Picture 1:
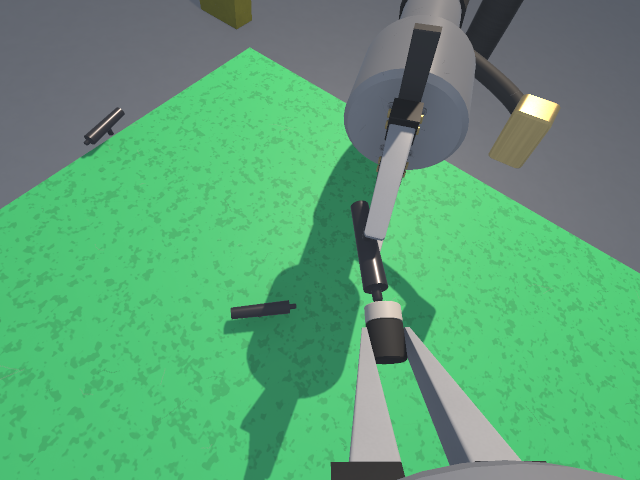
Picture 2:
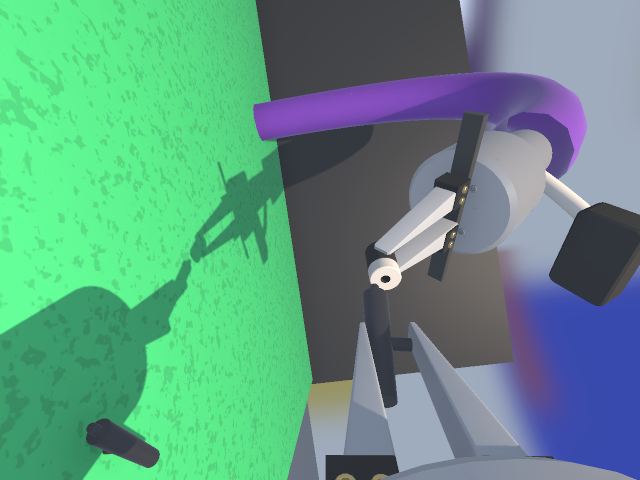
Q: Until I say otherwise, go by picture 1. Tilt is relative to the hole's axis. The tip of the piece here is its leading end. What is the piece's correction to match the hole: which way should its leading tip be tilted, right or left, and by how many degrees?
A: Left, 5 degrees
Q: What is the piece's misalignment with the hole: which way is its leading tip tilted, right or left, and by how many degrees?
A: Right, 5 degrees
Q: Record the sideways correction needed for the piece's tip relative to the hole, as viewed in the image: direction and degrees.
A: Left, 5°
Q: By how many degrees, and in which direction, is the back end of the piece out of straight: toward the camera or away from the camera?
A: 3°, away from the camera
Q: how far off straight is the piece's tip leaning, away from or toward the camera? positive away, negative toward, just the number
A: -3°
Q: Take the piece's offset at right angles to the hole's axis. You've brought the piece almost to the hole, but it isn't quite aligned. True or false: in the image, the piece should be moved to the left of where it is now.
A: False
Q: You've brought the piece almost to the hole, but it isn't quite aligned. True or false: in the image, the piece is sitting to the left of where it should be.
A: True
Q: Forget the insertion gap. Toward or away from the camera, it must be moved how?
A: Toward the camera
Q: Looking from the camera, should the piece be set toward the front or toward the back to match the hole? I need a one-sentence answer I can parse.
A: It should be set toward the front.
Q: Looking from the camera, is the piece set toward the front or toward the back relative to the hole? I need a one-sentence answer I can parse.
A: It is set toward the back.
